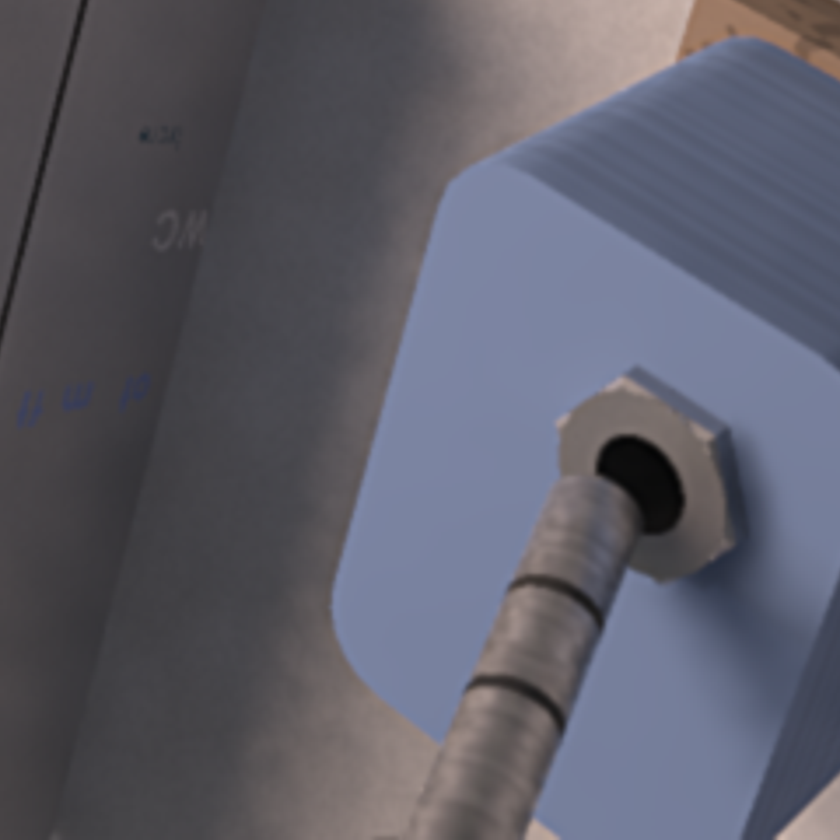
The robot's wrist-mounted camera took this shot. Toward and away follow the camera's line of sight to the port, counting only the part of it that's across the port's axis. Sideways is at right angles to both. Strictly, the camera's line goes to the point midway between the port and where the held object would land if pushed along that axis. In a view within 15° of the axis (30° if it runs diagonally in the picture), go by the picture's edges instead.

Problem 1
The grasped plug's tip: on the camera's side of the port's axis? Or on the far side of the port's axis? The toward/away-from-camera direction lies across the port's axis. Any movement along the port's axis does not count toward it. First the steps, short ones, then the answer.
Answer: Tip at (599, 499), port at (640, 484)
Gap along the axis ≈ 1.1 mm
Pushed straight in, it lands at (609, 492)
Its miss has a component of 29.8 px away from the camera
Scale that way ≈ 11.6 px/mm
Offset = 29.8 / 11.6 = 2.6 mm
Final answer: Far side
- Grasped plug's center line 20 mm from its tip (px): (495, 758)
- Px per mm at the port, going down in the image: 16.3
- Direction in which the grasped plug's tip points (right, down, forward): [0.38, -0.55, 0.74]
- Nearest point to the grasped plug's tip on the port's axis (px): (630, 491)
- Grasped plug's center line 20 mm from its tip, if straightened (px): (410, 635)
